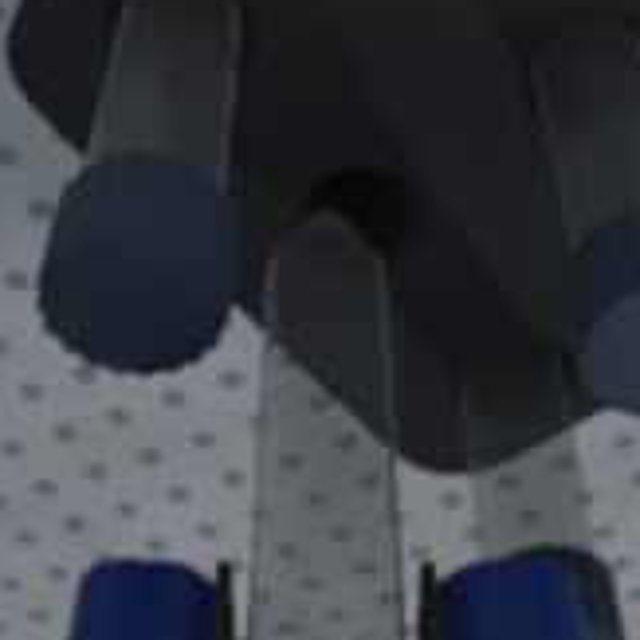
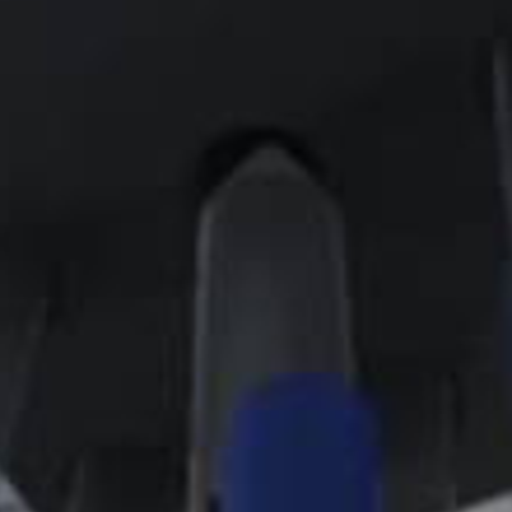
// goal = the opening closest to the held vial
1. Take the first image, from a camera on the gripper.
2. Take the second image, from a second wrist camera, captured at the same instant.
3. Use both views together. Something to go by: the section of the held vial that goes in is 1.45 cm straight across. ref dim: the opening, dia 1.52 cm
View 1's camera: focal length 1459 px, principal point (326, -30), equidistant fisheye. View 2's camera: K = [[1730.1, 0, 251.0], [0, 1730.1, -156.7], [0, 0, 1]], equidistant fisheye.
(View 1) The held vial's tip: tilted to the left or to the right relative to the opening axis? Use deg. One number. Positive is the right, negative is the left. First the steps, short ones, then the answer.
Tip at (326, 220)
50 mm back along its center line: (326, 482)
If it were straight, that would be at (326, 504)
The difference has a component of 0.3 px to the right
At about 9.71 px/mm, that's 0.3 / 9.71 = 0.0 mm
Its back end leans asin(0.0 / 50) = 0° that way
Answer: 0
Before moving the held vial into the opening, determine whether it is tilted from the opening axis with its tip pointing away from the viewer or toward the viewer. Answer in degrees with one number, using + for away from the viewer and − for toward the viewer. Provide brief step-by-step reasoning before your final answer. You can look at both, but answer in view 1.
If it were straight, the held vial would be seen about 37° from end-on
It's seen about 33° from end-on
Its back end leans 37 - 33 = 4° toward the viewer, so its tip points away from the viewer
Answer: 4
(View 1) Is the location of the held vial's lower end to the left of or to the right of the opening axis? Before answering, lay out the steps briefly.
Tip at (326, 220), opening at (359, 220)
Gap along the axis ≈ 0.3 mm
Pushed straight in, it lands at (326, 219)
Its miss has a component of 33.4 px to the left
Scale that way ≈ 7.63 px/mm
Offset = 33.4 / 7.63 = 4.4 mm
Answer: left
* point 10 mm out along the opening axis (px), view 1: (361, 268)
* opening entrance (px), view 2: (260, 189)
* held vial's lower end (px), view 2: (269, 159)
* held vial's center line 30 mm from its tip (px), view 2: (272, 329)
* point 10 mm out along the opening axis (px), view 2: (254, 240)
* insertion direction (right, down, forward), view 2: [0.06, -0.38, 0.92]
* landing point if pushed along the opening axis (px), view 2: (269, 158)
